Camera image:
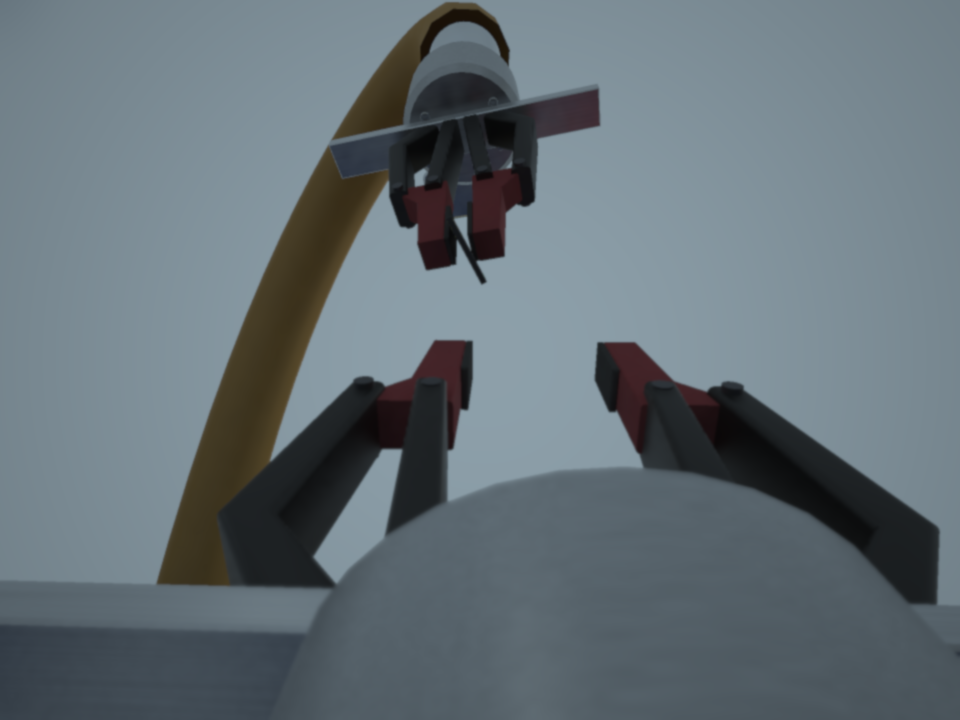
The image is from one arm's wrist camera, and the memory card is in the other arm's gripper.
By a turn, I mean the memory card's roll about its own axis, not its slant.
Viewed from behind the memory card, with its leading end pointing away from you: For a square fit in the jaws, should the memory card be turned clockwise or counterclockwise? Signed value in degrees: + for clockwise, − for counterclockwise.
-18
